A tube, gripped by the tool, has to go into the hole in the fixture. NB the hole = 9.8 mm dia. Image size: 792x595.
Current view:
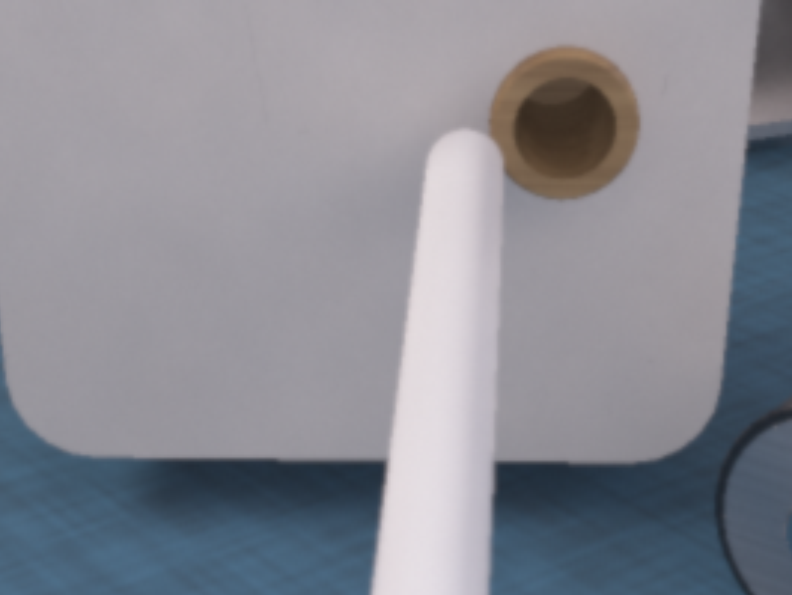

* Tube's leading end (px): x=465, y=167
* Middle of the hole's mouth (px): x=565, y=129
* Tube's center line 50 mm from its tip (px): x=446, y=397
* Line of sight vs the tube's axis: 19.4°
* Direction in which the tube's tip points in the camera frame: [0.04, -0.57, 0.82]

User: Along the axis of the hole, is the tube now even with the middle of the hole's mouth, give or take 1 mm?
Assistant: Yes
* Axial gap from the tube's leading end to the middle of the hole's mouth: 0.3 mm
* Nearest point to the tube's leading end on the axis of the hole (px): x=565, y=130

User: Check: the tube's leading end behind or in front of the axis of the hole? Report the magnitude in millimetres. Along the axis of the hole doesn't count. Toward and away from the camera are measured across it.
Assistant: Behind, 2.4 mm

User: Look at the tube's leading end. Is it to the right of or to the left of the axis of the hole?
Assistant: Left

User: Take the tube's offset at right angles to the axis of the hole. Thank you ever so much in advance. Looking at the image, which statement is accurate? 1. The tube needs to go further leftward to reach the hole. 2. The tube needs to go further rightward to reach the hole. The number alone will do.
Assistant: 2
